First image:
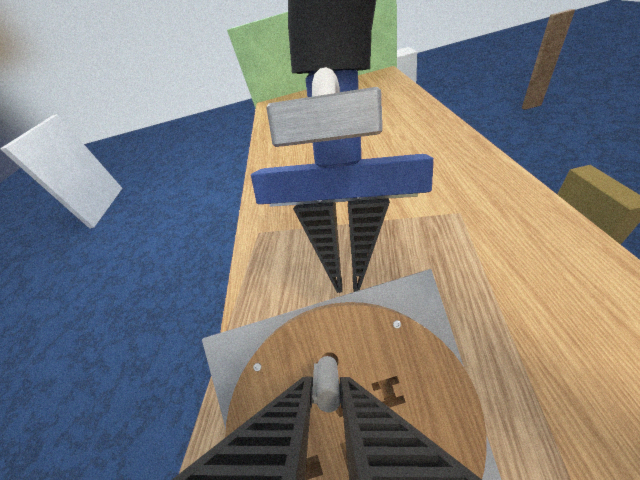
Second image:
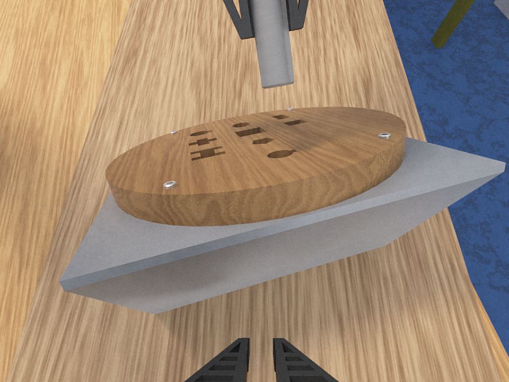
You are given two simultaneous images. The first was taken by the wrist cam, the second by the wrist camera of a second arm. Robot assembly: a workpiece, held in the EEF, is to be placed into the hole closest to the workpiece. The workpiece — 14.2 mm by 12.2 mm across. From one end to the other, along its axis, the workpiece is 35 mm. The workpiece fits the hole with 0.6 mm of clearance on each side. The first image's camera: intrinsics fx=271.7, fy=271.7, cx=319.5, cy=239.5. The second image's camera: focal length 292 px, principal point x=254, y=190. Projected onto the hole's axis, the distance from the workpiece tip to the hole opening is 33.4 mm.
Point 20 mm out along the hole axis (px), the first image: x=330, y=372
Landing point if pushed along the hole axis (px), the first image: x=326, y=347
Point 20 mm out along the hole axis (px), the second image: x=275, y=114
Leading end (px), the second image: x=276, y=86
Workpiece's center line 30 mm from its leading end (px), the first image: x=328, y=394

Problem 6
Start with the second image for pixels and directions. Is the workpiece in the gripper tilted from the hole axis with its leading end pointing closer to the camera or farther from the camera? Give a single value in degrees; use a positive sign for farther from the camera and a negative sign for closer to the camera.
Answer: -6

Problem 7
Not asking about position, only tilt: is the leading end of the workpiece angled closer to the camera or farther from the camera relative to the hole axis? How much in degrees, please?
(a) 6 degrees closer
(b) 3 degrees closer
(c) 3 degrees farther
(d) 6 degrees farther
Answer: a
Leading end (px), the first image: x=327, y=365

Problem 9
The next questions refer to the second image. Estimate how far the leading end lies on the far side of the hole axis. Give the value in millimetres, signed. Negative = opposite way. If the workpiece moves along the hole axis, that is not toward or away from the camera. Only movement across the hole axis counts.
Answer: -10.0

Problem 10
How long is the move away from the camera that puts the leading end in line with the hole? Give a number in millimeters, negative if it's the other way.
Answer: +10.0
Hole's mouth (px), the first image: x=329, y=361

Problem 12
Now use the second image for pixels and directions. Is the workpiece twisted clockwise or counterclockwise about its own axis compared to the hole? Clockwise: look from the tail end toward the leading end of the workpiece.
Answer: Clockwise

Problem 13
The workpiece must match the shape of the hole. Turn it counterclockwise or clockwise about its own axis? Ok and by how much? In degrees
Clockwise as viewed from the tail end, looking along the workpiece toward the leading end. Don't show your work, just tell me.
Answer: Counterclockwise, 17 degrees
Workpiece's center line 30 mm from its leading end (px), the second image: x=265, y=9
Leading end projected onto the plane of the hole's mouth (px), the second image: x=284, y=159
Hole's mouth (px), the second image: x=280, y=154
